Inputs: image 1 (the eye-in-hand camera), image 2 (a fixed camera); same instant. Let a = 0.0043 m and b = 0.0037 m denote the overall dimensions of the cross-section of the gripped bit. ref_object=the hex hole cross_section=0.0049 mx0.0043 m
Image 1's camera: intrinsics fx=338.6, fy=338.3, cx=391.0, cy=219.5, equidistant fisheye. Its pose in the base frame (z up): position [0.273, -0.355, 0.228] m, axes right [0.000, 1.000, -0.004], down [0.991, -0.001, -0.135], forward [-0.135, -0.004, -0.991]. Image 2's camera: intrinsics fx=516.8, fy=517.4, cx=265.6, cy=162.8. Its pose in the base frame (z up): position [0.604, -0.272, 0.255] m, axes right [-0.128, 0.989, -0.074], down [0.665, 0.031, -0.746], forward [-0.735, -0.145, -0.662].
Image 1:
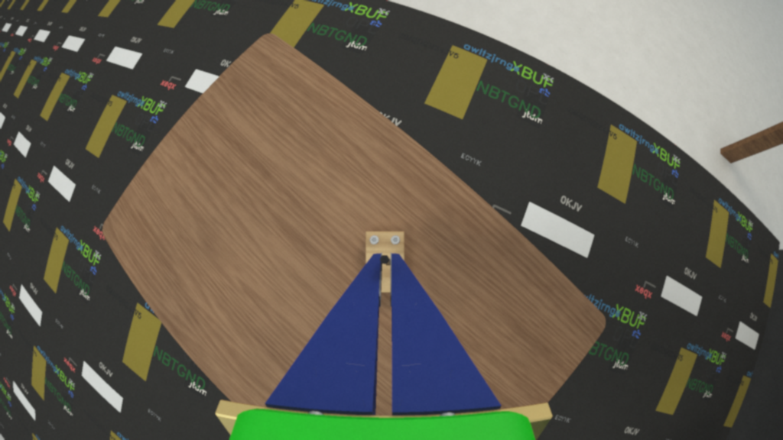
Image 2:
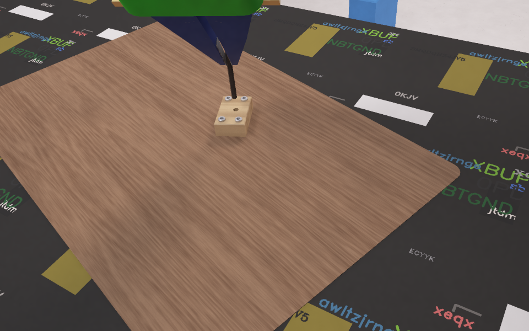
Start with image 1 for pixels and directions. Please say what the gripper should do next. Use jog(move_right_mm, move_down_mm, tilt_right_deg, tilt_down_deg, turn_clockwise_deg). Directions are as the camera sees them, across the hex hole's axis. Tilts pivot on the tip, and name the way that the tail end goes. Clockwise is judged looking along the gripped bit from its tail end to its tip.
jog(0.0, 0.3, 0, 0, 0)

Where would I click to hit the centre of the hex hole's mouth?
[388, 261]

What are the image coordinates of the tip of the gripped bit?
[387, 261]

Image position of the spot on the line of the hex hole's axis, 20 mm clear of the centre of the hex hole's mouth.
[387, 261]

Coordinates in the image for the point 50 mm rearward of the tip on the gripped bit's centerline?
[385, 259]

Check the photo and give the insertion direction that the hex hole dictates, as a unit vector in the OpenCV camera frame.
[0.00, 0.13, 0.99]

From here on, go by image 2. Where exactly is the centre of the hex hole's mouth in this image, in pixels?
[235, 109]

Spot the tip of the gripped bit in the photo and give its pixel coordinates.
[234, 97]

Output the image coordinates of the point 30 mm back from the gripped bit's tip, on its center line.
[229, 65]

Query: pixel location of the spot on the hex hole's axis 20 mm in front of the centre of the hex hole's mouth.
[233, 88]

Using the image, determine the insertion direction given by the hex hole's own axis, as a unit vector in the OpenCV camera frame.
[0.07, 0.75, 0.66]

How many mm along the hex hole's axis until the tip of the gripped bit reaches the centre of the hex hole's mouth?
11 mm

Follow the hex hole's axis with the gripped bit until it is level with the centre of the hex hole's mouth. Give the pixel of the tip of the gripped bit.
[236, 109]

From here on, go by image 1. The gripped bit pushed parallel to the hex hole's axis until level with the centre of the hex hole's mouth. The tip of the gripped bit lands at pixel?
[388, 261]

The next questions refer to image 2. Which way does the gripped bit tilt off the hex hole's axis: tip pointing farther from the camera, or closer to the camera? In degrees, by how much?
0°
